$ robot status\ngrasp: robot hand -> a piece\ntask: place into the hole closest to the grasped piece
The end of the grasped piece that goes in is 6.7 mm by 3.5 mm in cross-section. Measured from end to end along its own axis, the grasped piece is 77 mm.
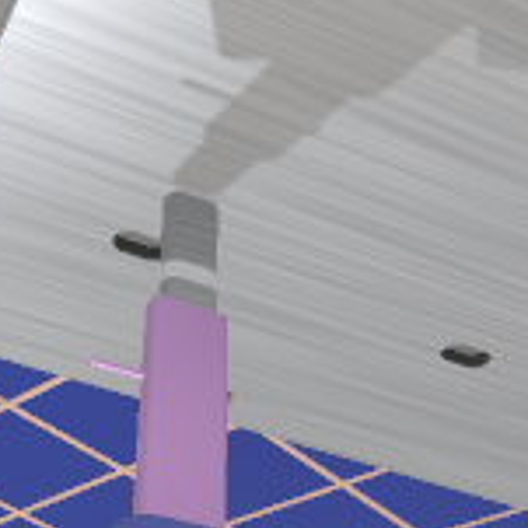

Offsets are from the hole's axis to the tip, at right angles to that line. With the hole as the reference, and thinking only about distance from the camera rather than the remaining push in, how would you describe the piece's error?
Closer to the camera than the target
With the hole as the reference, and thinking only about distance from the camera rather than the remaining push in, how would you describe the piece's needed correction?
Further from the camera
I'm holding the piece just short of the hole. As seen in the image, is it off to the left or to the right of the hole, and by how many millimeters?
To the right, 5.7 mm
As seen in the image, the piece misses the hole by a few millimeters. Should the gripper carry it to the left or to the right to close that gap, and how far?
To the left, 5.7 mm
